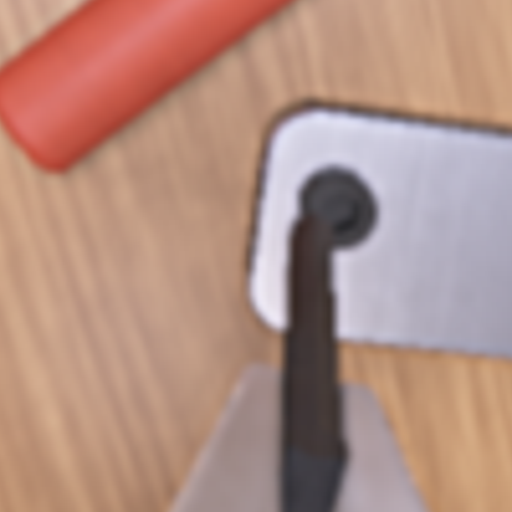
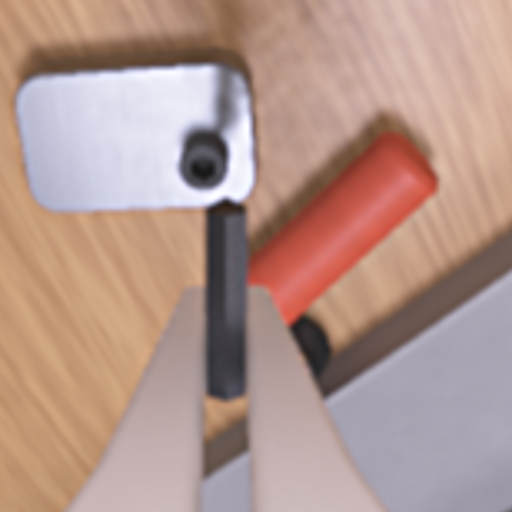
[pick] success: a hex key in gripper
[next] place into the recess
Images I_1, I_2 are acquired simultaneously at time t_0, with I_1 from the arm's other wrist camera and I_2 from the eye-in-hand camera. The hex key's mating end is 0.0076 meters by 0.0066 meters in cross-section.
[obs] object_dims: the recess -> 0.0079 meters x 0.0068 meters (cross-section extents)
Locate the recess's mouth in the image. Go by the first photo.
(340,213)
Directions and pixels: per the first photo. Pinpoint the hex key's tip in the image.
(309,233)
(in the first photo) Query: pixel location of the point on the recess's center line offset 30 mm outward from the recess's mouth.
(361,252)
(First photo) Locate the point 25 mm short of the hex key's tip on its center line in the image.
(310,290)
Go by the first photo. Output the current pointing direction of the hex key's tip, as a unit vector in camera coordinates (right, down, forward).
[0.00, -0.39, 0.92]
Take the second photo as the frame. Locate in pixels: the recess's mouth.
(202,169)
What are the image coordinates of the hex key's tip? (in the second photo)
(226,209)
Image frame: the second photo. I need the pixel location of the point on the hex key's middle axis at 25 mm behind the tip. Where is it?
(226,247)
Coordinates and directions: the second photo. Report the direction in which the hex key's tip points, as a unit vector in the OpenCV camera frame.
[0.00, -0.39, 0.92]
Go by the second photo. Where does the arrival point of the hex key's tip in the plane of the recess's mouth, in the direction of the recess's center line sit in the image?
(231,169)
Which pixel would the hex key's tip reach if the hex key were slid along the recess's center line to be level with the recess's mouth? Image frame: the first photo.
(297,204)
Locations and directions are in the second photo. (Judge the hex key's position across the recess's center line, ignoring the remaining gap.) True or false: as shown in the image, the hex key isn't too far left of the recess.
True
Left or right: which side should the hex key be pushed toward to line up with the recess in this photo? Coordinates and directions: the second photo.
left
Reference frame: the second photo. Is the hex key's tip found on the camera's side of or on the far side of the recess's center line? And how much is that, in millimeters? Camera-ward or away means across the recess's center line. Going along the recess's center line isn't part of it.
1.2 mm to the camera's side
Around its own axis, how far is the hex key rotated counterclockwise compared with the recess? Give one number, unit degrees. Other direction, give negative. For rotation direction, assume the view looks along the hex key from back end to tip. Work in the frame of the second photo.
-4
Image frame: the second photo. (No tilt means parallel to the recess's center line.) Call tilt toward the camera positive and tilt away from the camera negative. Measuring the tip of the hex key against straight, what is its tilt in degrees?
-8°
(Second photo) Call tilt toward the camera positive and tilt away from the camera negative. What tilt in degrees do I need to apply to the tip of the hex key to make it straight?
+8°
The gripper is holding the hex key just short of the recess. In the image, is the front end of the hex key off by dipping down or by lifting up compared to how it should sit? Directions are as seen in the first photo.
up
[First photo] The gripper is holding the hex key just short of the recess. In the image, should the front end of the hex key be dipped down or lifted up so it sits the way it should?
down
